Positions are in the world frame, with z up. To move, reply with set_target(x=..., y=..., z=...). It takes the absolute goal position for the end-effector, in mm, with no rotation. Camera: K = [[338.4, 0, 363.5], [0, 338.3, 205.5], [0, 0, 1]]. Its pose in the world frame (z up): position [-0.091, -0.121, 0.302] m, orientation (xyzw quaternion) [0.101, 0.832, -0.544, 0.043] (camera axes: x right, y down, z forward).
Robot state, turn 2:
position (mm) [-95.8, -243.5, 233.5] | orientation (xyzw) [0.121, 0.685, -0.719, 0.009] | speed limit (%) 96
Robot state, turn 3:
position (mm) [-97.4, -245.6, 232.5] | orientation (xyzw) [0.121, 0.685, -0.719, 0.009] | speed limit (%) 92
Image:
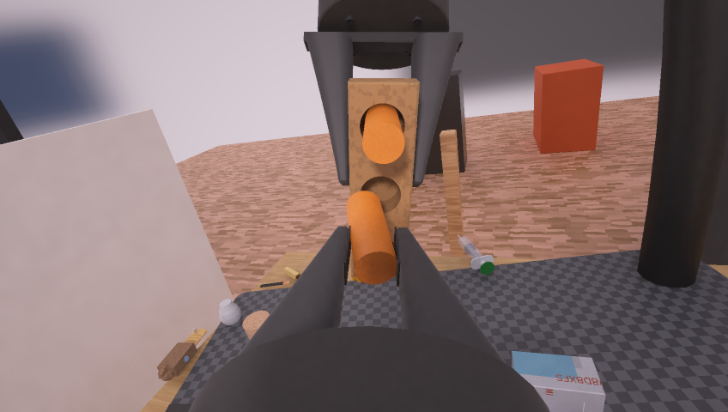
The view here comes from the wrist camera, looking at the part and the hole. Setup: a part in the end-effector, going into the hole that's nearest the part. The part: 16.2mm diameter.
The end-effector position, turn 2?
[-95.8, -243.5, 233.5]
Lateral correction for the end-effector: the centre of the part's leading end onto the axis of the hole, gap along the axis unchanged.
set_target(x=-105.3, y=-244.4, z=231.1)
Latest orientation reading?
[0.121, 0.685, -0.719, 0.009]
